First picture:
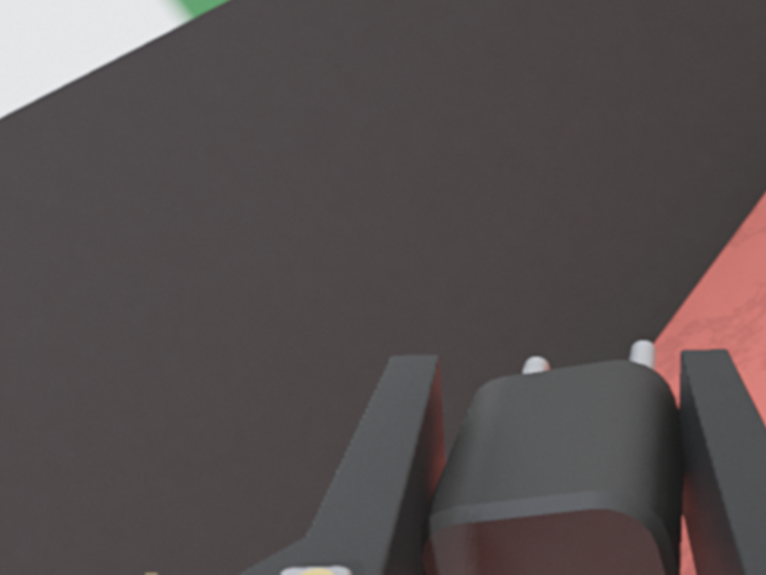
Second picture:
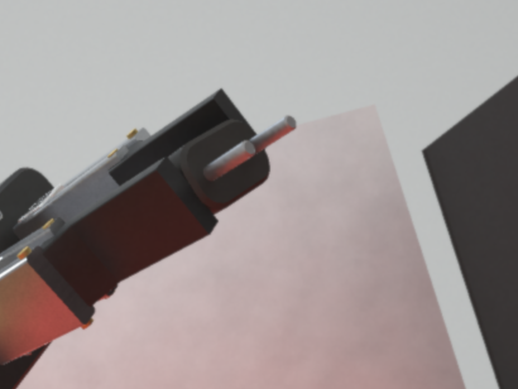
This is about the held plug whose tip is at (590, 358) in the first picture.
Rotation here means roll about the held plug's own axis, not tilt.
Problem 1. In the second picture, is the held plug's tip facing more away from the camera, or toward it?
toward
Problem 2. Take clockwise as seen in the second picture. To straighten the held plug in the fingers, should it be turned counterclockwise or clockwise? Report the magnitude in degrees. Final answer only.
14 deg counterclockwise
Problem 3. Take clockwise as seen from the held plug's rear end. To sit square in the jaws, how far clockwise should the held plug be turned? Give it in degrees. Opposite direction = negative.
14
